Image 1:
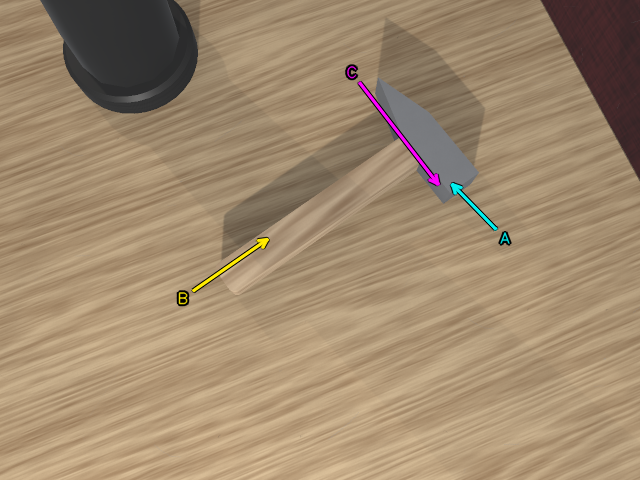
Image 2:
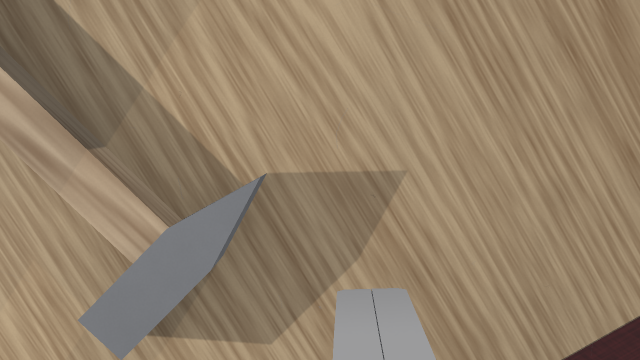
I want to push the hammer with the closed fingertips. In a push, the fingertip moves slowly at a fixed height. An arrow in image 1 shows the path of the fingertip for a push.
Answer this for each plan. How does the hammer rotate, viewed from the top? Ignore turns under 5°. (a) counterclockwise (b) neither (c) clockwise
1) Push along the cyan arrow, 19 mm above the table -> b
